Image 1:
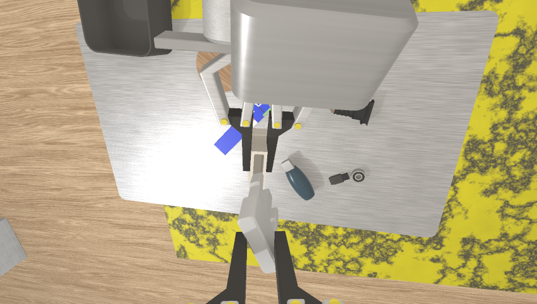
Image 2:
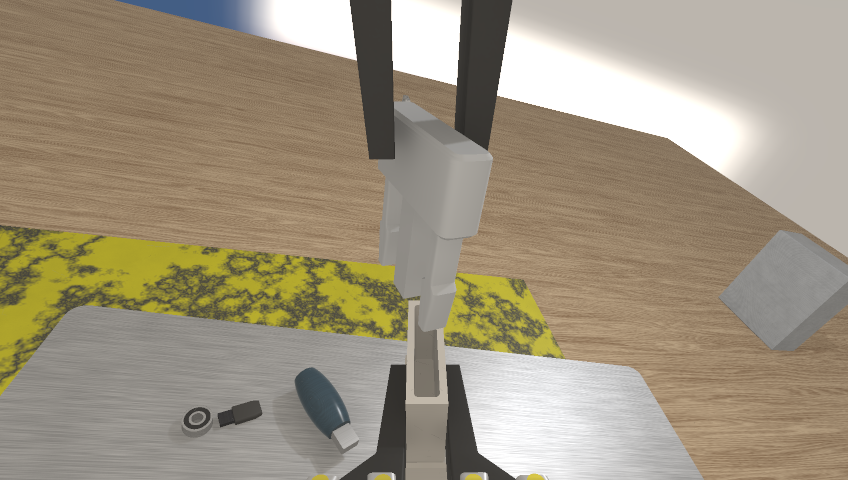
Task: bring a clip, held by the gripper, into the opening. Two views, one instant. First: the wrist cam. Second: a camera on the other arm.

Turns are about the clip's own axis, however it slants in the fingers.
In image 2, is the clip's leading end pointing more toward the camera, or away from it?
Away

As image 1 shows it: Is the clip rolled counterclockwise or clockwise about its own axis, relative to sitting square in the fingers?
Counterclockwise

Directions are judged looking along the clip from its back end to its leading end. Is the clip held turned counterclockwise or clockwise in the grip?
Counterclockwise

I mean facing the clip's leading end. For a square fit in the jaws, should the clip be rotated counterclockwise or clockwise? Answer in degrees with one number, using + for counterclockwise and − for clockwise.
21

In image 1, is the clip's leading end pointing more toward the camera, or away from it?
Away
